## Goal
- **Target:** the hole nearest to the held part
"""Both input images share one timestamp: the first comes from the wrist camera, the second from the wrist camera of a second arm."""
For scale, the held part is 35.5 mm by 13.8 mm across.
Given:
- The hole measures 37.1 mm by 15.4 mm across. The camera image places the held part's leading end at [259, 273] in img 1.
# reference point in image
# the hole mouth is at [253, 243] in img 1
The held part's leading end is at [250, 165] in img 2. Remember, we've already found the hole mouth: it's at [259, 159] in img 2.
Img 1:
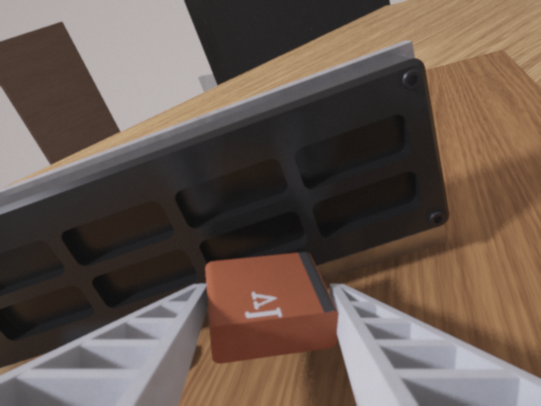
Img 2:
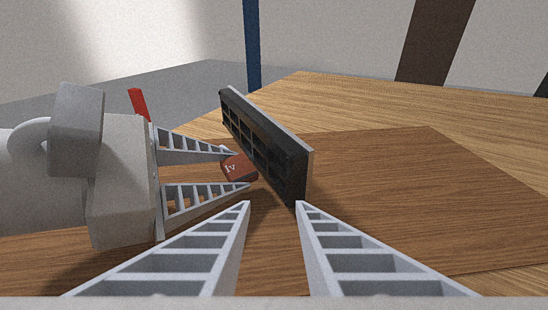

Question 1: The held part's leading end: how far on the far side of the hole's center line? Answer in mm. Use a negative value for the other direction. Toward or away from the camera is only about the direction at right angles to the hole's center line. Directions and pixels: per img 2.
3.1
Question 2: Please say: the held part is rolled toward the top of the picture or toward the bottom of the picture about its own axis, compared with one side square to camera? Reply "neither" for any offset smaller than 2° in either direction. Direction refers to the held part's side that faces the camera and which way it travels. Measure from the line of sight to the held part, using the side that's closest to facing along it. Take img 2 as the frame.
up
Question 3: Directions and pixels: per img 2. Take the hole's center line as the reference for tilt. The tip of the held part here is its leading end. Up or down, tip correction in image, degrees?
Down 6.0°
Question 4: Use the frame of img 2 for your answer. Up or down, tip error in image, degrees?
Up 6.0°
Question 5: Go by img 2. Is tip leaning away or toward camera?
away
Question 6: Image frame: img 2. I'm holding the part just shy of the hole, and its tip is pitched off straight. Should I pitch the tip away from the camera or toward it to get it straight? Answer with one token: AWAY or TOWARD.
TOWARD
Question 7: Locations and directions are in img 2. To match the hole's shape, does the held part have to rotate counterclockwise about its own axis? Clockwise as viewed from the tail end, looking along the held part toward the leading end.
yes
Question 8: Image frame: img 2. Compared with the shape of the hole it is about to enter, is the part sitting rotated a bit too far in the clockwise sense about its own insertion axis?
Yes
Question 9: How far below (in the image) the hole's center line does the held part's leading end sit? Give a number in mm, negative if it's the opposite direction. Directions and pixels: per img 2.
4.3
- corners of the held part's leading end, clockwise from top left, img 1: [204, 262], [311, 251], [309, 284], [207, 296]
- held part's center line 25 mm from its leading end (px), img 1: [273, 326]
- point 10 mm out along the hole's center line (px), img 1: [254, 259]
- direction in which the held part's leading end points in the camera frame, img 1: [-0.18, -0.44, 0.88]
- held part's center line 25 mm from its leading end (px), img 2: [230, 173]
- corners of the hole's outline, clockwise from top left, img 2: [252, 146], [266, 161], [266, 173], [253, 157]
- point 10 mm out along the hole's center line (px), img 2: [251, 161]
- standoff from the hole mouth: 11.1 mm
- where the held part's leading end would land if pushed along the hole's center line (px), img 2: [259, 163]
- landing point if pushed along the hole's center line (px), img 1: [258, 255]
